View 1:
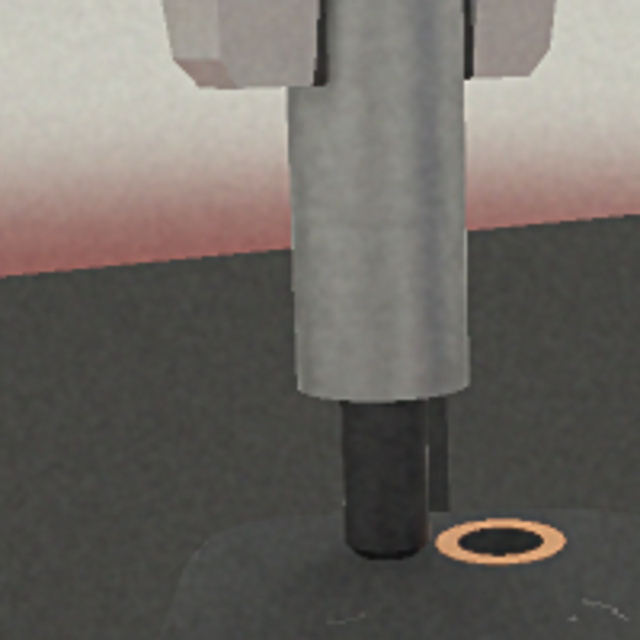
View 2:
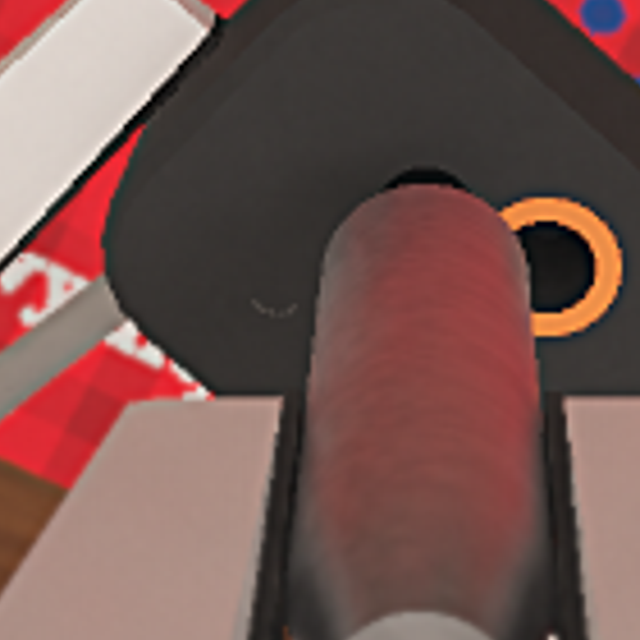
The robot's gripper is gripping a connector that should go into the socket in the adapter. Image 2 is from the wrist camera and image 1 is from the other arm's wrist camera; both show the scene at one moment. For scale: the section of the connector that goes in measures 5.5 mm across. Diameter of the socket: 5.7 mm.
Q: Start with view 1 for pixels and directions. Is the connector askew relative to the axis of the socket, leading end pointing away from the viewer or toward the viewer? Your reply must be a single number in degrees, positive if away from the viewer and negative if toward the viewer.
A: -3.9

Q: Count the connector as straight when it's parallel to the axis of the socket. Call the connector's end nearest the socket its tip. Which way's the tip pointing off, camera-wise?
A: Toward the camera.

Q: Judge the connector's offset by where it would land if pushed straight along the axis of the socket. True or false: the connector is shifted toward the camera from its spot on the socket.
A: True

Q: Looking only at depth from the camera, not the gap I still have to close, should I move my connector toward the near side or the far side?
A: Toward the far side.
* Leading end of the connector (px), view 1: (387, 552)
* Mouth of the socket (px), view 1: (500, 541)
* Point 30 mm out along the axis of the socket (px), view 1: (492, 75)
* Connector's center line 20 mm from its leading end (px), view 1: (379, 241)
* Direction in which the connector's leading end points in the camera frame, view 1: [0.01, 0.97, 0.24]
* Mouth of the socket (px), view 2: (546, 267)
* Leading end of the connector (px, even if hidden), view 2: (425, 209)
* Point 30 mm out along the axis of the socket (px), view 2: (537, 537)
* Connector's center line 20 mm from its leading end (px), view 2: (423, 351)
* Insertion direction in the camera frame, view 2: [0.04, -0.34, 0.94]
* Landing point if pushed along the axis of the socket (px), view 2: (426, 207)
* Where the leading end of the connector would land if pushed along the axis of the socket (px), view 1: (387, 555)
